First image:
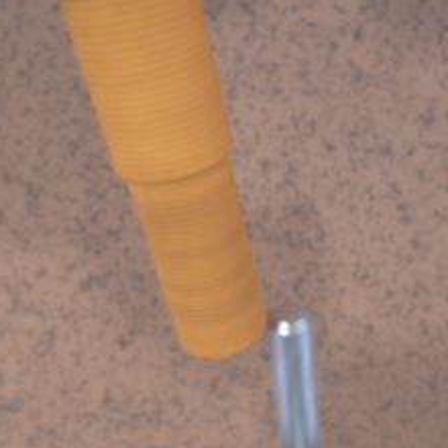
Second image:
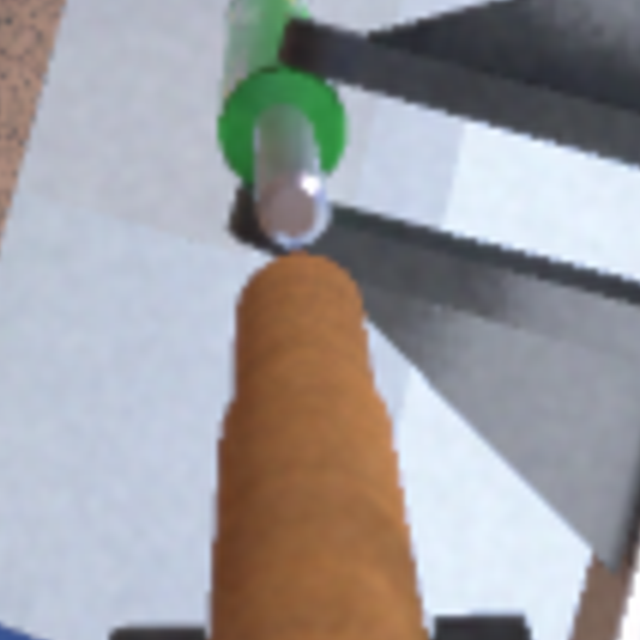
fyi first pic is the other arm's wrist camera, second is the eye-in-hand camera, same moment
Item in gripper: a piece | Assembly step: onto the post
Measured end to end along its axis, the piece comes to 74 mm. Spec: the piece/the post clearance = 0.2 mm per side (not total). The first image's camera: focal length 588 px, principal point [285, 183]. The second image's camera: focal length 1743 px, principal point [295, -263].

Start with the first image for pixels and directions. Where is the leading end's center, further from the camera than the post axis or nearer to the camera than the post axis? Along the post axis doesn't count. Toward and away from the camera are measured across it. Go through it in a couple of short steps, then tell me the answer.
Leading end at [223, 327], post at [289, 312]
Gap along the axis ≈ 0.5 mm
Pushed straight on, it lands at [224, 330]
Its miss has a component of 9.4 px nearer to the camera
Scale that way ≈ 6.11 px/mm
Offset = 9.4 / 6.11 = 1.5 mm
Answer: Nearer
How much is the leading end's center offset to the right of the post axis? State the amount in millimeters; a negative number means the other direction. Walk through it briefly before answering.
Leading end at [223, 327], post at [289, 312]
Gap along the axis ≈ 0.5 mm
Pushed straight on, it lands at [224, 330]
Its miss has a component of 66.7 px to the left
Scale that way ≈ 9.15 px/mm
Offset = 66.7 / 9.15 = 7.3 mm
Answer: -7.3
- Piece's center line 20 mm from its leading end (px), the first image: [177, 163]
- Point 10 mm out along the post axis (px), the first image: [282, 236]
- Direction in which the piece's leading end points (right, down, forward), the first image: [0.16, 0.87, 0.47]
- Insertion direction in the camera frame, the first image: [0.07, 0.88, 0.47]
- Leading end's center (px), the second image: [299, 316]
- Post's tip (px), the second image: [293, 211]
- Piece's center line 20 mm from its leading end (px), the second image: [306, 434]
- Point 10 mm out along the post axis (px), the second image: [297, 243]
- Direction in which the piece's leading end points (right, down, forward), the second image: [-0.02, -0.03, 1.00]
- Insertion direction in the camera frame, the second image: [-0.03, 0.06, 1.00]
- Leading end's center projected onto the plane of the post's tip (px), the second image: [299, 314]
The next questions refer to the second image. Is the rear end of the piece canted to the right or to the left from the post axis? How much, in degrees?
Left, 1°
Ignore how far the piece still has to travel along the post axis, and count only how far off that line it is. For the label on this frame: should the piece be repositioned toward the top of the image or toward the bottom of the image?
Top
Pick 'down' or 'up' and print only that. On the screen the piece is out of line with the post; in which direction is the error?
down
